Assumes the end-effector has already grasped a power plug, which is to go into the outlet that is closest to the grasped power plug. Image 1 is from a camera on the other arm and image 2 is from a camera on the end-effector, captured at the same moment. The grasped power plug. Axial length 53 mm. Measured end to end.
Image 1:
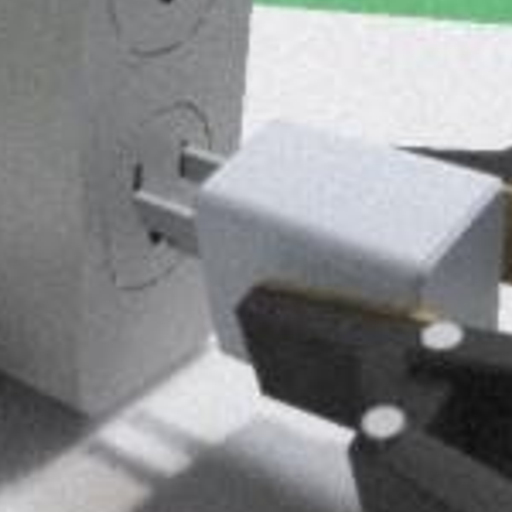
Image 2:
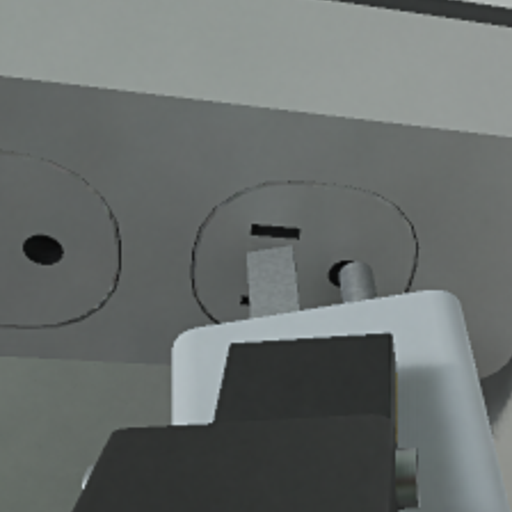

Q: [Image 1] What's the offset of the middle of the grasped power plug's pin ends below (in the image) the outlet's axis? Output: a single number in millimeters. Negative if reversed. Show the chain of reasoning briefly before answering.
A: Tip at (166, 208), outlet at (159, 199)
Gap along the axis ≈ 1.6 mm
Pushed straight in, it lands at (159, 205)
Its miss has a component of 6.0 px toward the bottom of the picture
Scale that way ≈ 5.98 px/mm
Offset = 6.0 / 5.98 = 1.0 mm
=> 1.0

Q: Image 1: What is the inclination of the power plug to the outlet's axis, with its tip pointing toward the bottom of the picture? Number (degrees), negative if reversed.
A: -2

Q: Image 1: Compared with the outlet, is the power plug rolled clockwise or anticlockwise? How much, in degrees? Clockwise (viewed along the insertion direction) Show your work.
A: Across its tip, its midline runs from (140, 233) to (192, 183)
Matched to the outlet, that would run from (139, 221) to (193, 195)
So it's rolled about 19° anticlockwise
=> anticlockwise, 19°

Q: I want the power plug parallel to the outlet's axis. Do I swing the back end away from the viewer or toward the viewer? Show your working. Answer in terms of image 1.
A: If it were straight, the power plug would be seen about 59° from end-on
It's seen about 56° from end-on
Its back end leans 59 - 56 = 3° toward the viewer, so its tip points away from the viewer
=> away
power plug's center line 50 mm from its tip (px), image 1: (441, 310)
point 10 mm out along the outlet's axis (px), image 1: (208, 215)
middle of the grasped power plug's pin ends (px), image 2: (314, 278)
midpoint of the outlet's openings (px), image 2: (305, 271)
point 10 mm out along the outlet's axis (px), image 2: (311, 319)
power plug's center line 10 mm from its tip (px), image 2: (321, 330)
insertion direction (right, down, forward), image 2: [-0.12, -0.79, 0.60]
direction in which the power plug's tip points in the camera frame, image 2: [-0.12, -0.82, 0.57]
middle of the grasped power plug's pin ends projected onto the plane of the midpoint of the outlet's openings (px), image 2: (313, 271)
